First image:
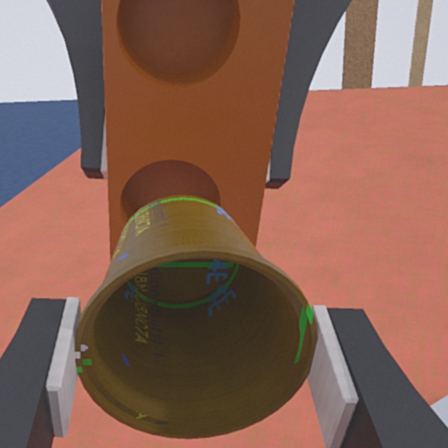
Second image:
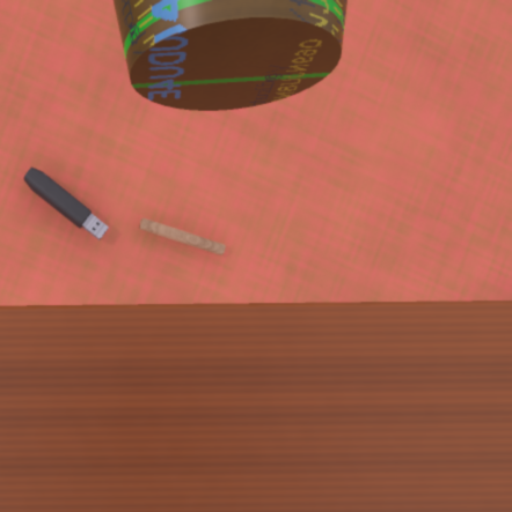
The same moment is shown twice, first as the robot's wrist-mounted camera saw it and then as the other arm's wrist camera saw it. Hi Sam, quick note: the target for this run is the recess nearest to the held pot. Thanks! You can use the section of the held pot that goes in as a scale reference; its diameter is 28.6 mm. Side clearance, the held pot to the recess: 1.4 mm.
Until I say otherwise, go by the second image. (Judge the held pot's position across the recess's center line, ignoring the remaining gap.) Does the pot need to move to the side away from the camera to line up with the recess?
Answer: Yes
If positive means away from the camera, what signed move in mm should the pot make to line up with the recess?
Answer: +11.2 mm
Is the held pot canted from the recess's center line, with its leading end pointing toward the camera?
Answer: no
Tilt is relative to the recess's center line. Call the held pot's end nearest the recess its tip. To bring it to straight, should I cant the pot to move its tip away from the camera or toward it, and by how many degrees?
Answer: Tip toward the camera, 4.2°
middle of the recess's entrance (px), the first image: x=170, y=206
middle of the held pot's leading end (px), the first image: x=179, y=251
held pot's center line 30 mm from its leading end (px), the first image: x=191, y=331
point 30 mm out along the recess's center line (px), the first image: x=171, y=261
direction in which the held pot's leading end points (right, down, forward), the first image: [-0.01, -0.53, 0.85]
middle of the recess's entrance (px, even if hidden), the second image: x=234, y=379
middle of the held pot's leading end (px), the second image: x=233, y=71
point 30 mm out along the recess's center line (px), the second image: x=232, y=184
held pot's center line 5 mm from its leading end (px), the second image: x=231, y=33
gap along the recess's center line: 41.9 mm
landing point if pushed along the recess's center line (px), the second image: x=236, y=375
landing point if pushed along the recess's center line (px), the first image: x=175, y=174
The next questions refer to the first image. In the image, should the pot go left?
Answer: Yes
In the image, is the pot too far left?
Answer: No
